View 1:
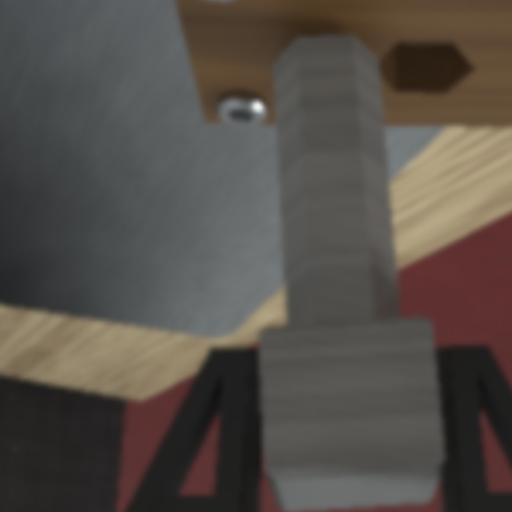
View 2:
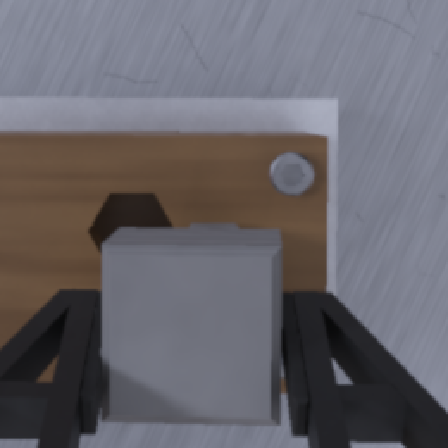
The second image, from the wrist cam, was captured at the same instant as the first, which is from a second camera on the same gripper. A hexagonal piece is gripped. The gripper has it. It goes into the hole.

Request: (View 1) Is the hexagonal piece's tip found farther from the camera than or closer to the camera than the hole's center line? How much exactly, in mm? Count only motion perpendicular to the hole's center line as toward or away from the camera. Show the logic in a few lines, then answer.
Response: Tip at (325, 63), hole at (423, 68)
Gap along the axis ≈ 2.1 mm
Pushed straight in, it lands at (326, 48)
Its miss has a component of 19.2 px closer to the camera
Scale that way ≈ 4.64 px/mm
Offset = 19.2 / 4.64 = 4.1 mm
So: 4.1 mm closer
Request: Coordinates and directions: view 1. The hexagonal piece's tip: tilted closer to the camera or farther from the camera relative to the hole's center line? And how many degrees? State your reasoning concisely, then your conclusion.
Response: If it were straight, the hexagonal piece would be seen about 57° from end-on
It's seen about 57° from end-on
Its rear end leans 57 - 57 = 0°
So: 0°
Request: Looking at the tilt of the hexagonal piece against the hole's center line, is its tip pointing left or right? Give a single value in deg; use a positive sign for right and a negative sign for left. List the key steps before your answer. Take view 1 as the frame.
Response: Tip at (325, 63)
50 mm back along its center line: (354, 469)
If it were straight, that would be at (316, 470)
The difference has a component of 38.1 px right
At about 9.37 px/mm, that's 38.1 / 9.37 = 4.1 mm
Its rear end leans asin(4.1 / 50) = 5° that way, so its tip points left
So: -5
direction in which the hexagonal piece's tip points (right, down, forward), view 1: [-0.07, -0.95, 0.31]
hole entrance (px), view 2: (131, 231)
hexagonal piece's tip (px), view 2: (213, 260)
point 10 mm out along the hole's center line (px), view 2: (129, 239)
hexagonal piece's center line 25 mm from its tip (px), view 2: (204, 289)
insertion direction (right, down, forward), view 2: [-0.02, -0.04, 1.00]
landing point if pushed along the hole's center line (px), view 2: (212, 258)
